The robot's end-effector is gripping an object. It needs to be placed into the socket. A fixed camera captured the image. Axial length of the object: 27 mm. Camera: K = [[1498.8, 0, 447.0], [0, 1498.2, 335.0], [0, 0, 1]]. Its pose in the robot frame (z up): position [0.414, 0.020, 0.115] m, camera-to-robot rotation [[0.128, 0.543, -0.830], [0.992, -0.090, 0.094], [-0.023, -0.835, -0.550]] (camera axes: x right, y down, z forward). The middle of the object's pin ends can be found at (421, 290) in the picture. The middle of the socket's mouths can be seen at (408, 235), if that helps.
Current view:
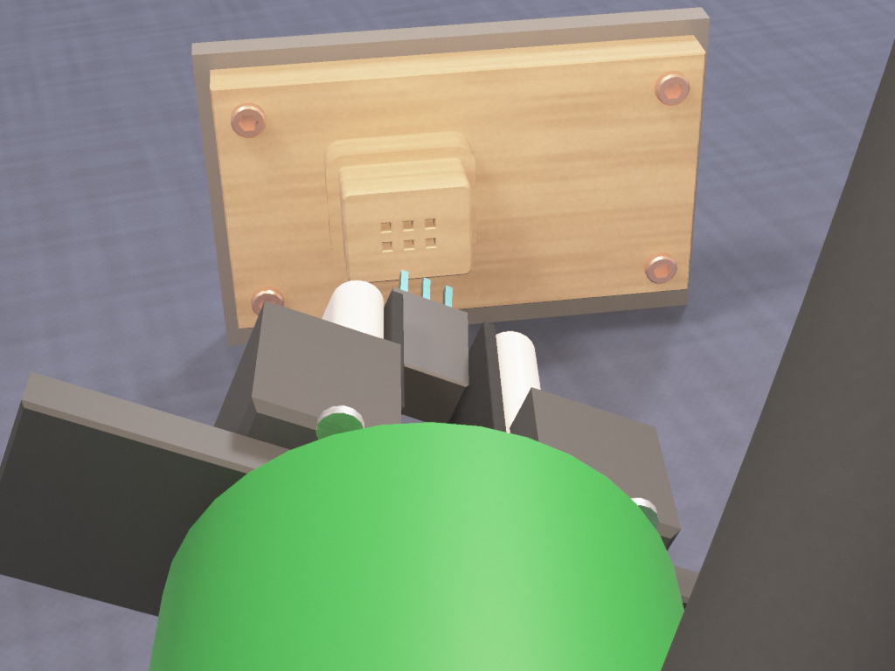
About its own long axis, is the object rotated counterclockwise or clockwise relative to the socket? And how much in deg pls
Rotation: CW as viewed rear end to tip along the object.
23.7 deg clockwise
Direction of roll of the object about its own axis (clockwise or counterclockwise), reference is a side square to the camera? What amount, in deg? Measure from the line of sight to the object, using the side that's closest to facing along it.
20.2 deg clockwise
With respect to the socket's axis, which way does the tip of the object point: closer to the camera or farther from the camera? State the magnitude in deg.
1.3 deg farther
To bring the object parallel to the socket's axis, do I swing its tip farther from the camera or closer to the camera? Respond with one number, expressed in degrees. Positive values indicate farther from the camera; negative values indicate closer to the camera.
-1.3
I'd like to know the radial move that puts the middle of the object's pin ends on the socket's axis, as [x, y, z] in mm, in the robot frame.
[0.0, -0.1, 0.0]
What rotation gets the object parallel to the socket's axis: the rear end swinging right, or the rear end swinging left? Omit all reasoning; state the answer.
right
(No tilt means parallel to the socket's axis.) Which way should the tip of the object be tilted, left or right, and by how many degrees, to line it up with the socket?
Left, 7.4 degrees
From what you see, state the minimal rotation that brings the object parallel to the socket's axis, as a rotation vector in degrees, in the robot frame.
[0, 0, 8]
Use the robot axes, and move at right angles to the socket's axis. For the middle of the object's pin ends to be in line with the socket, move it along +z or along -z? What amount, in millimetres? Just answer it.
0.0 mm
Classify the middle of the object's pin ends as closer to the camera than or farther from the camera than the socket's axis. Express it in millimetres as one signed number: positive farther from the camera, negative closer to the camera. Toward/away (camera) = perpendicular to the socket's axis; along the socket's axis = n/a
0.0
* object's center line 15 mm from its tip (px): (419, 346)
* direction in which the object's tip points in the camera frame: [0.00, -0.55, 0.84]
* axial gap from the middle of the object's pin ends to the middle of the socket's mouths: 16.9 mm
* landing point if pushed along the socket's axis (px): (409, 235)
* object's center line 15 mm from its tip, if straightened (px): (433, 345)
